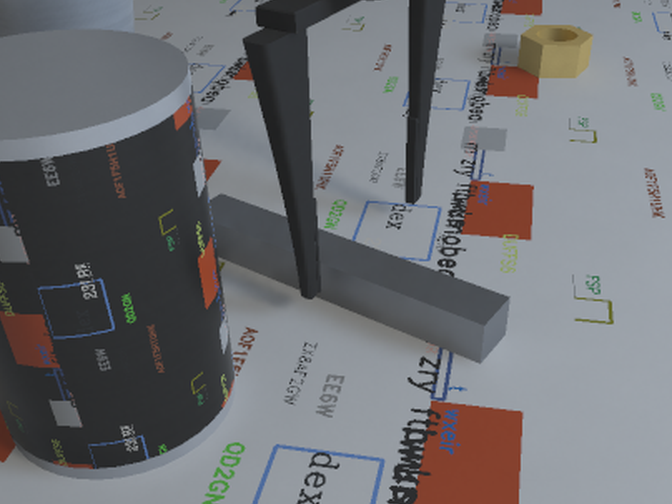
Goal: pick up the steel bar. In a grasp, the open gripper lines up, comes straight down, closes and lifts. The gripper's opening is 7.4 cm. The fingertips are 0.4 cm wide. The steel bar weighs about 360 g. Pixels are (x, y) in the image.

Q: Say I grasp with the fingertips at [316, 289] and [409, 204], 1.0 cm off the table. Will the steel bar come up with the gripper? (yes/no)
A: yes
